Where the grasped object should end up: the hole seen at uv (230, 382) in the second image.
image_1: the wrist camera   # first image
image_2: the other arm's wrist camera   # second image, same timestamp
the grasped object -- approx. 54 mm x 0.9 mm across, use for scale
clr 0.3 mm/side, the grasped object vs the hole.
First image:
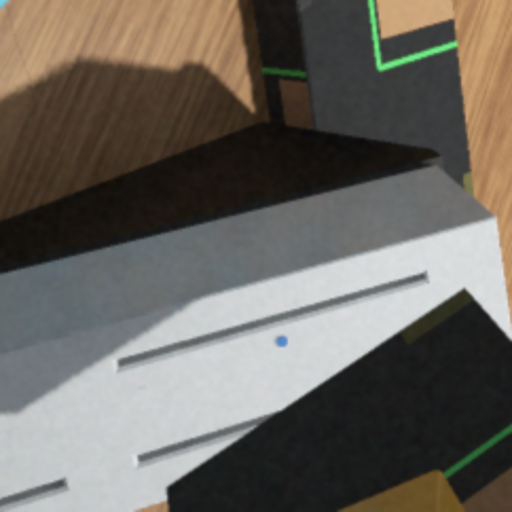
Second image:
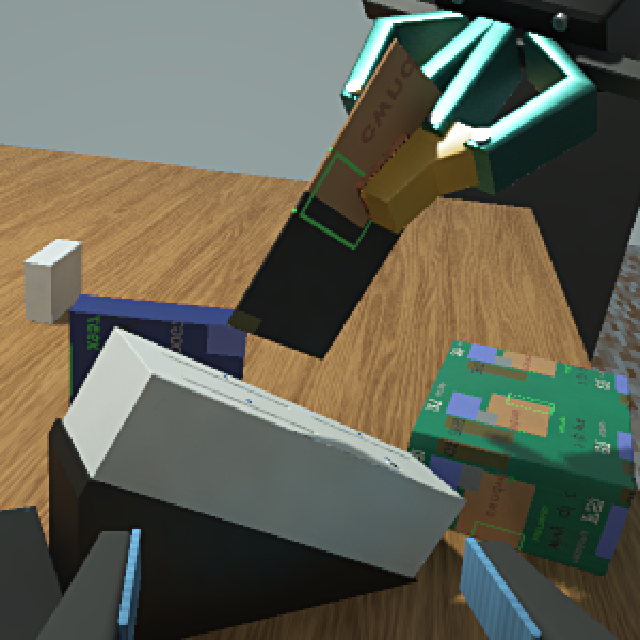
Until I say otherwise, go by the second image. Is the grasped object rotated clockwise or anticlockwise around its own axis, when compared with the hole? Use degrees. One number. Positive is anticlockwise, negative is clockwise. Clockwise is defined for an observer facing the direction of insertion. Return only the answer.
19

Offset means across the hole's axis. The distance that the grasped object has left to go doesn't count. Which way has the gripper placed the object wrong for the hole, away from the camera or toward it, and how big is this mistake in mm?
Toward the camera, 14 mm.

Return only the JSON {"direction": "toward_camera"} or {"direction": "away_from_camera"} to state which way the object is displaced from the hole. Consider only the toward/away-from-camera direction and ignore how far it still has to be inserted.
{"direction": "toward_camera"}

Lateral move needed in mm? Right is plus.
-7 mm

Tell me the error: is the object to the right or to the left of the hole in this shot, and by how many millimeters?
To the right, 7 millimeters
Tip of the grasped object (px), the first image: x=322, y=384
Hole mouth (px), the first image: x=295, y=411
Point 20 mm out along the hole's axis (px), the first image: x=318, y=474
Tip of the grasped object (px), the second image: x=278, y=343
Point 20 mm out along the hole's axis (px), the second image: x=261, y=330
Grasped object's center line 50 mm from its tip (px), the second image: x=366, y=198
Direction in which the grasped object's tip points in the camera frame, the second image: [-0.49, 0.85, 0.21]
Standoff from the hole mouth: 21 mm
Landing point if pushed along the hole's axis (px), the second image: x=243, y=400
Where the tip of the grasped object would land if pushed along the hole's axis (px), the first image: x=297, y=328
